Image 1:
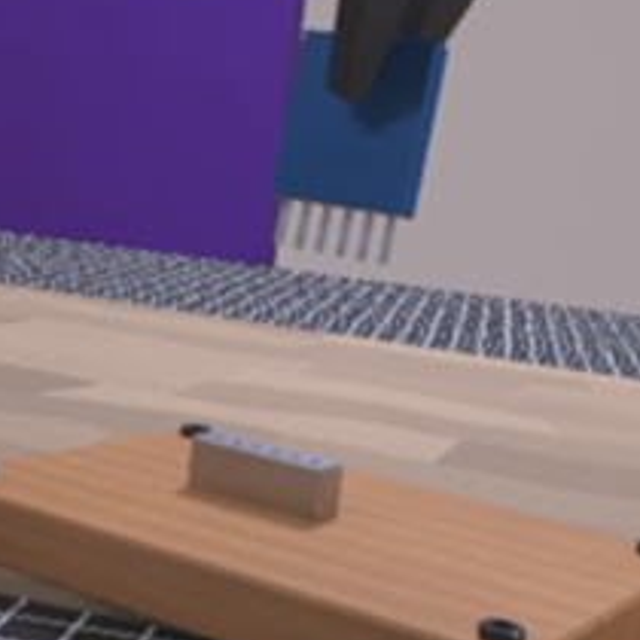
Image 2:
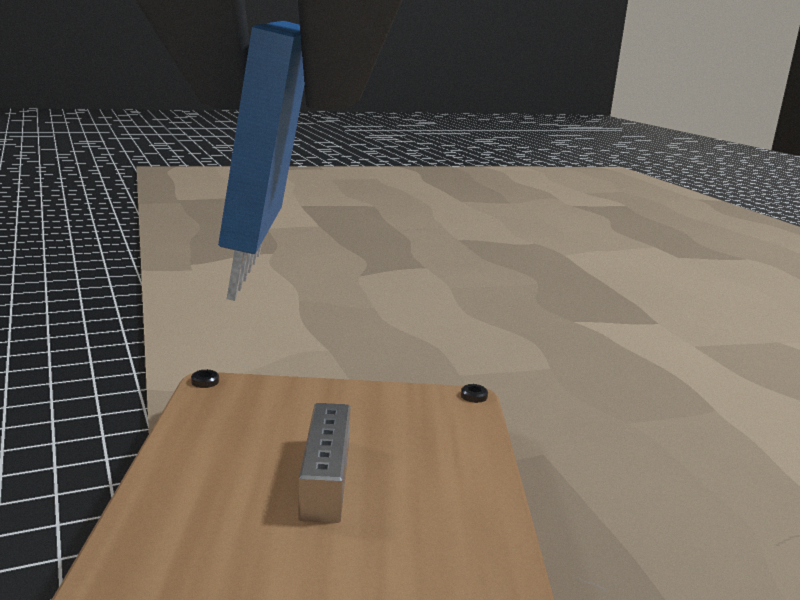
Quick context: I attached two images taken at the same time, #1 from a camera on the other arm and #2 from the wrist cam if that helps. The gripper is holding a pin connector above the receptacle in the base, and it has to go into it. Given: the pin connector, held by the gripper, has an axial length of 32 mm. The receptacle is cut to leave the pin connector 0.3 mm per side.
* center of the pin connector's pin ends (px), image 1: (329, 254)
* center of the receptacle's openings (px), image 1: (266, 449)
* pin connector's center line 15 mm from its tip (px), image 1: (351, 152)
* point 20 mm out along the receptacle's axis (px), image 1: (281, 319)
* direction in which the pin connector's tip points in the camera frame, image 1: [-0.22, 0.96, -0.16]
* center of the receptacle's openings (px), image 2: (327, 436)
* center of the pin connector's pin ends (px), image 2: (244, 275)
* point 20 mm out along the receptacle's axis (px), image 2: (331, 325)
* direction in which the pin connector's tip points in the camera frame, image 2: [-0.23, 0.91, 0.35]
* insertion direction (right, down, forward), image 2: [-0.06, 0.94, 0.35]
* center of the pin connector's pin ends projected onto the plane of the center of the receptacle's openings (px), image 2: (246, 479)
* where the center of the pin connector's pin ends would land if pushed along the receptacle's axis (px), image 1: (303, 478)

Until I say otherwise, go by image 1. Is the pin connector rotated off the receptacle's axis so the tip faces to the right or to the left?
left

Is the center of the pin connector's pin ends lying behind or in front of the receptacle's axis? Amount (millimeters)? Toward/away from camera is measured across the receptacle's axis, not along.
16.3 mm in front

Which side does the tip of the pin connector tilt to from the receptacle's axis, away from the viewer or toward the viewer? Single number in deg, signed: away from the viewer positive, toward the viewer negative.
-8

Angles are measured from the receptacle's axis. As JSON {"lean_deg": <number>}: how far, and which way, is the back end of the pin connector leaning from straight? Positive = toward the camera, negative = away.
{"lean_deg": -8}

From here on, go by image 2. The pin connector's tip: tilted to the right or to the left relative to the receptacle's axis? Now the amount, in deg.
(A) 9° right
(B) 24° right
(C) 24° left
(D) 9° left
D

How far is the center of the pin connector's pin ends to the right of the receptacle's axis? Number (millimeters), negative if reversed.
-12.5
